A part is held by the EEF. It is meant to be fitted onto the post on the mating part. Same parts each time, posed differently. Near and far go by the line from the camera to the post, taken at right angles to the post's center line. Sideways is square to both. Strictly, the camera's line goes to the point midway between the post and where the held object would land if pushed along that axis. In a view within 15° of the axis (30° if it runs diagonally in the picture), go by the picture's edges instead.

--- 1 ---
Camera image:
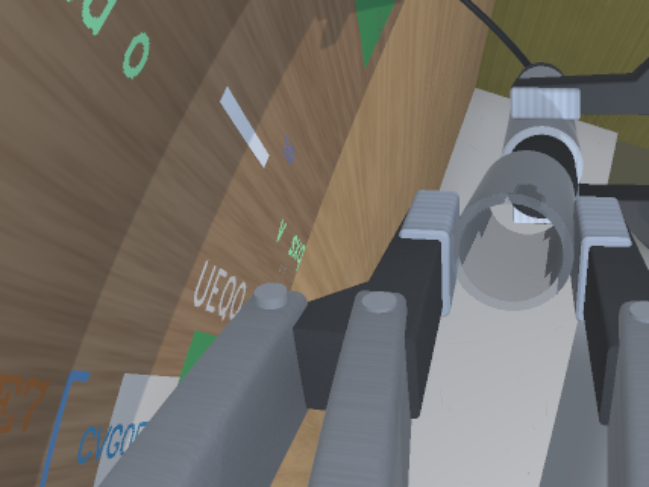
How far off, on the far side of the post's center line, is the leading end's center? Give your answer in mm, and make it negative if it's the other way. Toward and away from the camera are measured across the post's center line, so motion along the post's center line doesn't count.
-0.2

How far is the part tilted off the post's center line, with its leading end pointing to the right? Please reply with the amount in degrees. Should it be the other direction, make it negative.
3

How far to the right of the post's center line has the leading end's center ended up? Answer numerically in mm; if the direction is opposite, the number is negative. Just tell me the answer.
-3.3

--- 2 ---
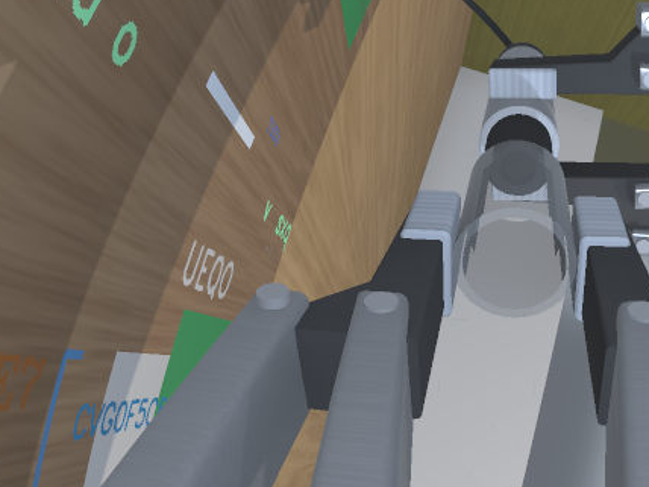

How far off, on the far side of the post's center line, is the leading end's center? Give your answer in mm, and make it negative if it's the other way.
0.0

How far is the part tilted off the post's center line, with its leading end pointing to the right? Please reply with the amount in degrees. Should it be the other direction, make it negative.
0

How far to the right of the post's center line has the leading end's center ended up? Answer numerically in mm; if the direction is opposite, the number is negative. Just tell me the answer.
0.0

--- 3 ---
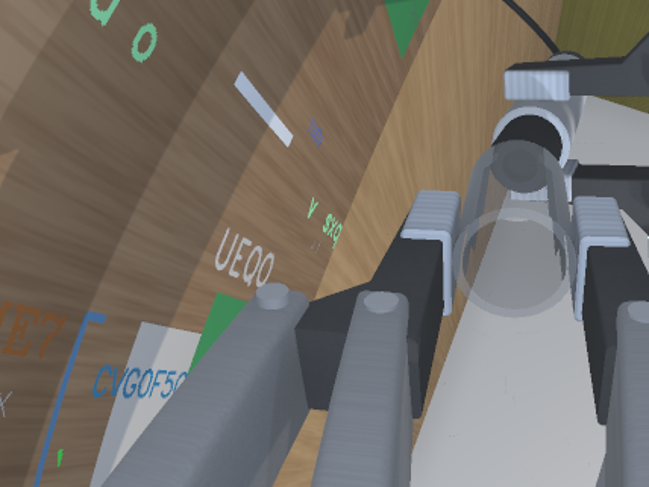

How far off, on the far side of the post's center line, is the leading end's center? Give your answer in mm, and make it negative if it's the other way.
-1.2

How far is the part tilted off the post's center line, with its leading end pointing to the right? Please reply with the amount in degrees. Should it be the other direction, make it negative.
-8

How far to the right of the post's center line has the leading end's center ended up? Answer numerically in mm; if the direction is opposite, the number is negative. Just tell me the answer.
1.5

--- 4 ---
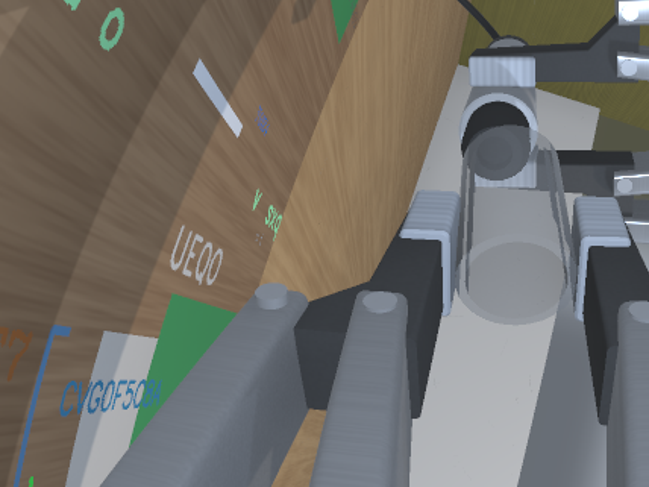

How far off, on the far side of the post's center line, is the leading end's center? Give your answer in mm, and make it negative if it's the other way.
-2.6

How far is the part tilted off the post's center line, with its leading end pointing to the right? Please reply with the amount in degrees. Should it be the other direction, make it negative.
-4

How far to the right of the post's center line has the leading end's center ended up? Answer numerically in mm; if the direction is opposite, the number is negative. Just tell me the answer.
3.9

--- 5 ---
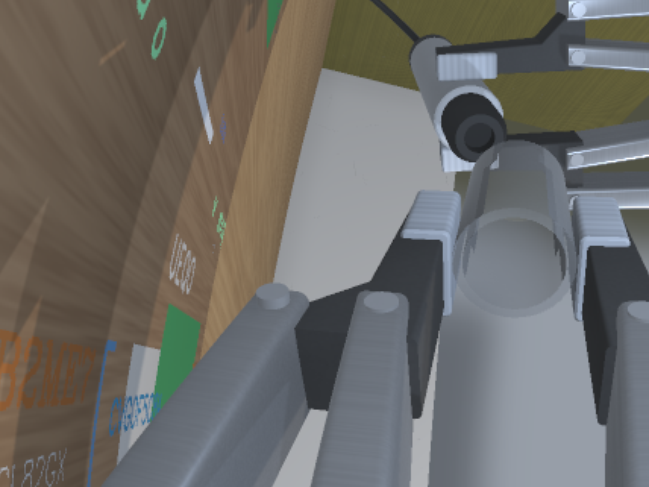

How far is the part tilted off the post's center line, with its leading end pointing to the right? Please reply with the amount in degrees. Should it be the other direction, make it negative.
12

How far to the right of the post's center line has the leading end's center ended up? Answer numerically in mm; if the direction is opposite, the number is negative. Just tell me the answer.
1.8

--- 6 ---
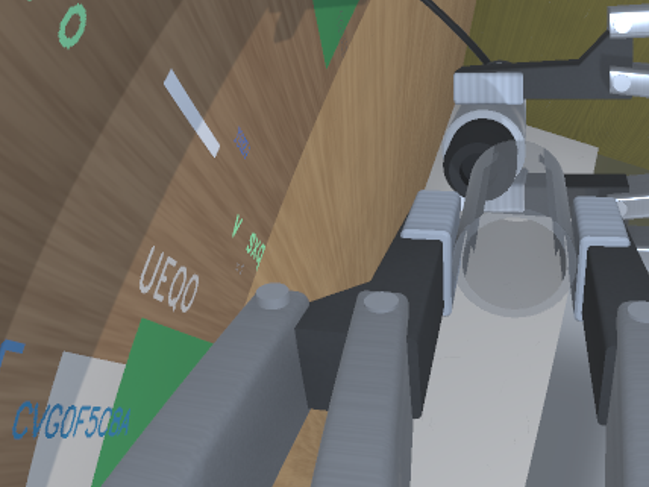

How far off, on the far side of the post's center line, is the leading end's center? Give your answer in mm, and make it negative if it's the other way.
0.7

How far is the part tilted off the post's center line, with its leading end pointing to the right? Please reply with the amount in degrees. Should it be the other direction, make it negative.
-1

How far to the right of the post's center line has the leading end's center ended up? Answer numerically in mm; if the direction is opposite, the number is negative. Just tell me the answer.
9.1

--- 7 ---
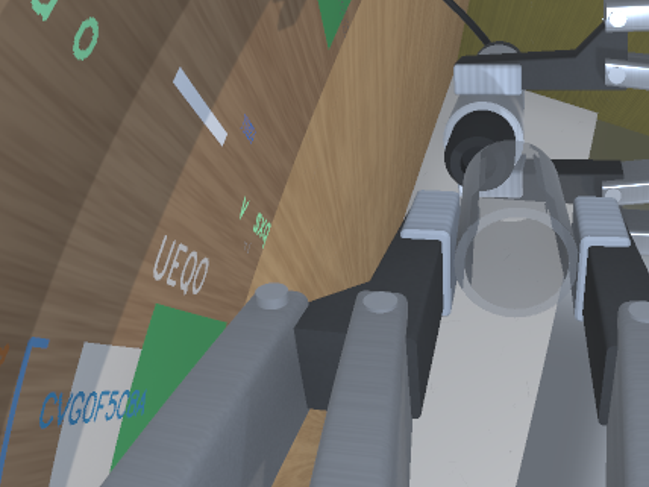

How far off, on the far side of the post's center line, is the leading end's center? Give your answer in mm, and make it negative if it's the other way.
0.1

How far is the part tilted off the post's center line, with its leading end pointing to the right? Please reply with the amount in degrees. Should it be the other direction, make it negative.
-3

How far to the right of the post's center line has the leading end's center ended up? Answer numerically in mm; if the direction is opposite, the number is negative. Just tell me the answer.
8.2

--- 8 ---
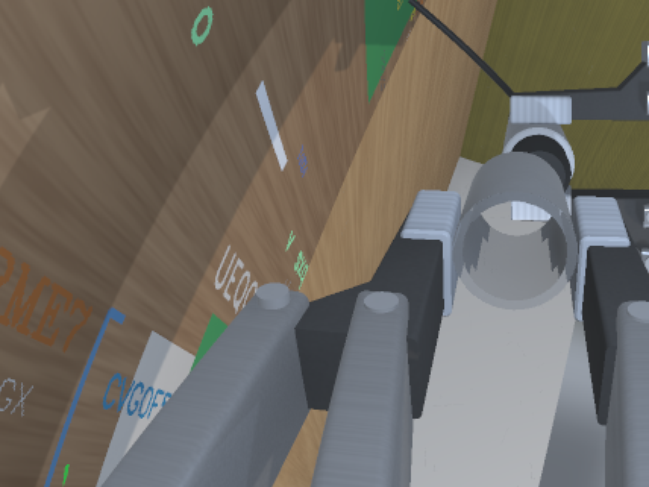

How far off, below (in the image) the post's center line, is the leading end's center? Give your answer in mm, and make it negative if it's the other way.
-0.2

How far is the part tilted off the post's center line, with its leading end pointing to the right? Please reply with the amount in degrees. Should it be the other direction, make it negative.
0

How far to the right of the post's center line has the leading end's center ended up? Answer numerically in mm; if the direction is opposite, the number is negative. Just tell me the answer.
-5.8
